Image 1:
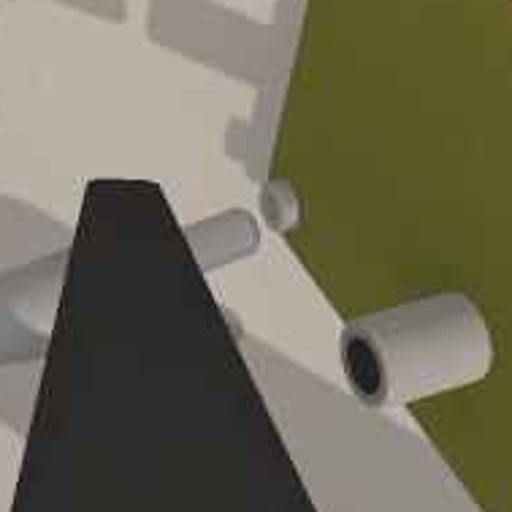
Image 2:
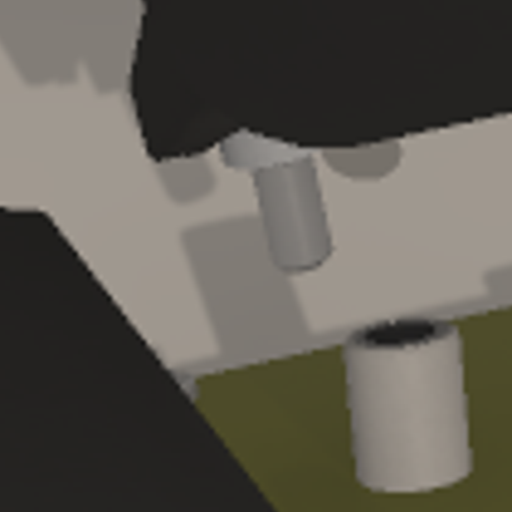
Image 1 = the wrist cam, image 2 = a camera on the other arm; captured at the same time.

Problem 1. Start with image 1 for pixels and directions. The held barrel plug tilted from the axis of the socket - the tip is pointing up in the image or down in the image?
Up
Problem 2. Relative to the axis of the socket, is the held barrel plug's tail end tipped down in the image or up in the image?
Down
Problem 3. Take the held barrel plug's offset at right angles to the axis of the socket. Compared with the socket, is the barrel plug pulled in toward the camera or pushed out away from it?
Pushed out
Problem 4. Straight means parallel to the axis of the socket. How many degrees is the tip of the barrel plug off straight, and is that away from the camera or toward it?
4.6°, toward the camera
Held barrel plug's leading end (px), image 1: [251, 228]
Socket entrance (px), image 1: [363, 365]
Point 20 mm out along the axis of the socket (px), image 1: [185, 418]
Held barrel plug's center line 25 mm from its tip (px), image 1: [44, 306]
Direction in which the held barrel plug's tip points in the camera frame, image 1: [0.91, -0.32, 0.27]
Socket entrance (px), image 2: [400, 333]
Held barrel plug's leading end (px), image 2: [304, 264]
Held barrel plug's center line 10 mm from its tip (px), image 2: [280, 158]
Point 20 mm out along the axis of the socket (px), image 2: [377, 91]
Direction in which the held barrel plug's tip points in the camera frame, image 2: [0.28, 0.88, 0.38]
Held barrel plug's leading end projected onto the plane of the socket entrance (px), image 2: [306, 279]
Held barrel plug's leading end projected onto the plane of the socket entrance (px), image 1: [262, 225]
